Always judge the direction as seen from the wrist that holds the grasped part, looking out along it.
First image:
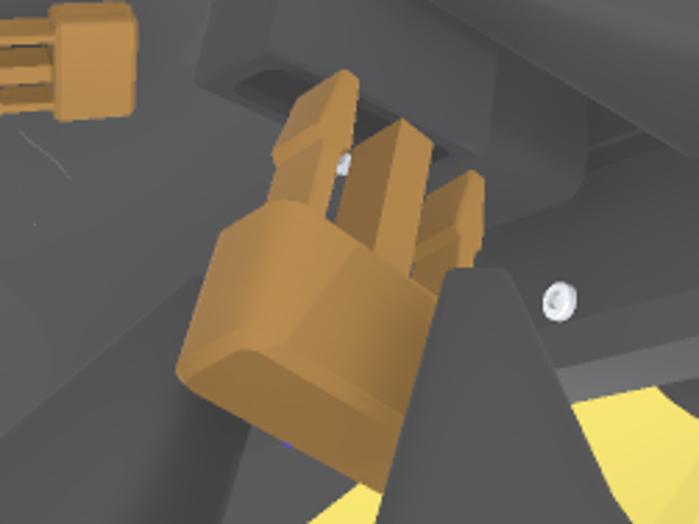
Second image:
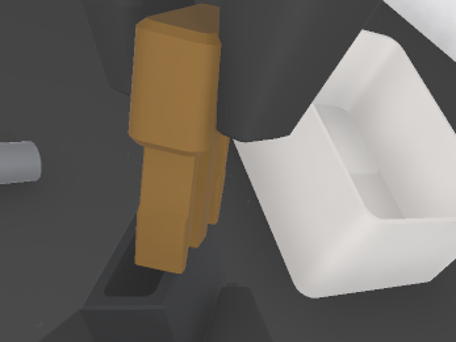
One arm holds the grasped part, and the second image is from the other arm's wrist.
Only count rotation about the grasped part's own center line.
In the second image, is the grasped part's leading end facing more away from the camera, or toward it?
away
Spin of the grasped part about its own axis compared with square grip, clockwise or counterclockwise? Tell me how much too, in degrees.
counterclockwise, 32.0°
